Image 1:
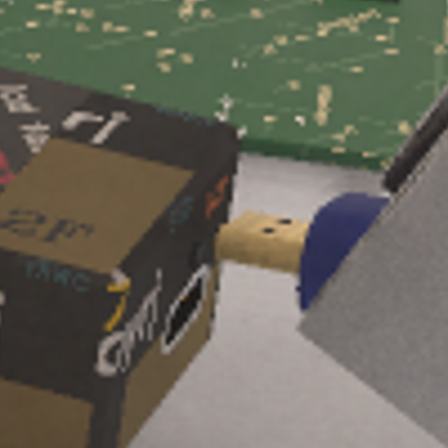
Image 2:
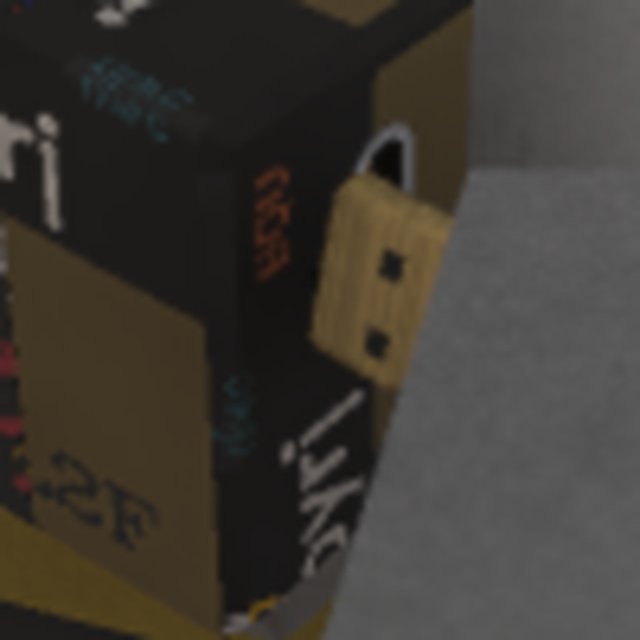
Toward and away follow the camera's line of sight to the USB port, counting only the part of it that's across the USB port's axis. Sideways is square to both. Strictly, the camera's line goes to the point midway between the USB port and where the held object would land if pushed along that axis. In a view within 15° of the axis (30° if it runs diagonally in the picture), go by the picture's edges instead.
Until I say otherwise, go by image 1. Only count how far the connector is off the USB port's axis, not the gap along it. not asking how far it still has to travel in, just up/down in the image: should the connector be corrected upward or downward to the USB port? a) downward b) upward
a
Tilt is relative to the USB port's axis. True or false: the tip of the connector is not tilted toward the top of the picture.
True
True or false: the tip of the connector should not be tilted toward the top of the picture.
False
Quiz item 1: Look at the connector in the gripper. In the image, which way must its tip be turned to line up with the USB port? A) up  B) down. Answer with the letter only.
A
